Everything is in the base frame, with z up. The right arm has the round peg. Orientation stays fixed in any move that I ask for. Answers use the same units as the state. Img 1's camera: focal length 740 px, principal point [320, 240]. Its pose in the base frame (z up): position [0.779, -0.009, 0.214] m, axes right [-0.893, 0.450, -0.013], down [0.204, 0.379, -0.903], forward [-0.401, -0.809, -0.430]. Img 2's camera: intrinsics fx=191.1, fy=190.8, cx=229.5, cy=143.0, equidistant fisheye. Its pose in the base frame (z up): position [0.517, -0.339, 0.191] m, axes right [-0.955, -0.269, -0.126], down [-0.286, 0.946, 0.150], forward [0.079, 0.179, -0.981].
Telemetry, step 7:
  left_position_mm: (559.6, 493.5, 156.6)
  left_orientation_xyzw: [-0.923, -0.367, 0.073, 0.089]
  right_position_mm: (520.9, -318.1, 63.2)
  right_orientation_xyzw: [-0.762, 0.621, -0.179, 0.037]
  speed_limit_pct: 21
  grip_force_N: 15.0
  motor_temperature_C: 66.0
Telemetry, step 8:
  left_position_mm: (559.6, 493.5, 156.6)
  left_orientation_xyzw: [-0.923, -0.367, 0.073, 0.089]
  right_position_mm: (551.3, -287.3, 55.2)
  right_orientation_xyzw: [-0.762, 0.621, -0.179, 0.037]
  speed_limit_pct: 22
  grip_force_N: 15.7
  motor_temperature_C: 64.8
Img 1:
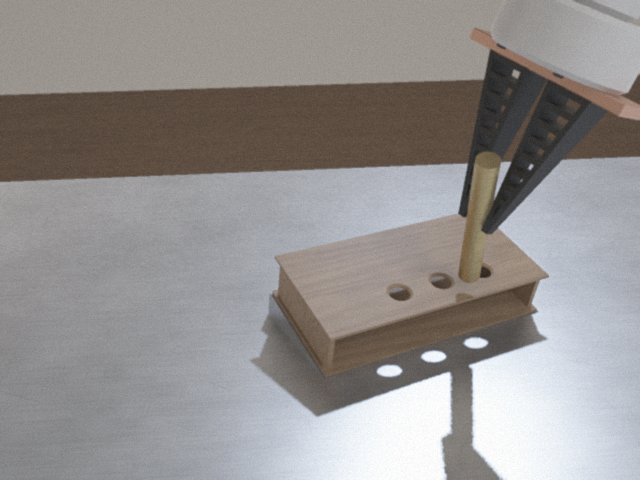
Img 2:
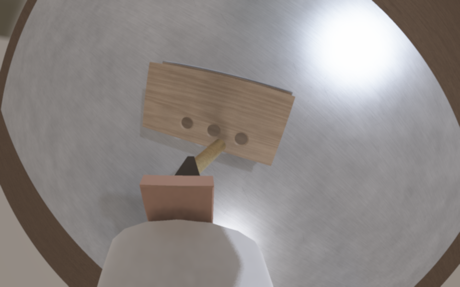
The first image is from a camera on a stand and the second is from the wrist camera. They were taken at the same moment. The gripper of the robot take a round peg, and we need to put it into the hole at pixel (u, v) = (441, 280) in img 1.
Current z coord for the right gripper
55.2
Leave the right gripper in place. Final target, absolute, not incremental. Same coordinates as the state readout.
(551.3, -287.3, 55.2)
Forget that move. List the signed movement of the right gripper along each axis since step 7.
(30.4, 30.8, -8.0)
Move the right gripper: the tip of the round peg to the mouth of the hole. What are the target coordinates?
(562.4, -297.4, 49.1)
